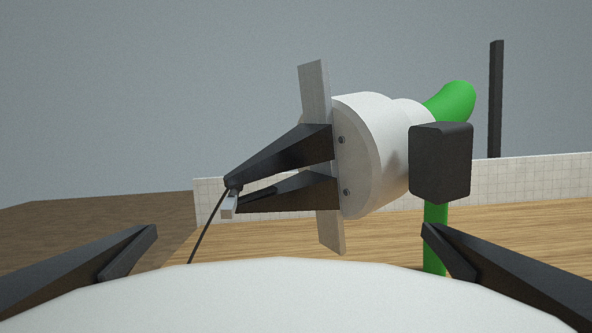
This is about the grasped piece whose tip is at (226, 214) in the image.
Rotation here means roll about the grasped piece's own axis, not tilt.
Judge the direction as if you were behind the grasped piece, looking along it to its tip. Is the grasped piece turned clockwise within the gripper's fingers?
no
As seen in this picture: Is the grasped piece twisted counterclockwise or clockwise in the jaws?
clockwise
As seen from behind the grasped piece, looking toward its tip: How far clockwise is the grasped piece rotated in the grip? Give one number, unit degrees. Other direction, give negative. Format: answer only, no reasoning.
-10
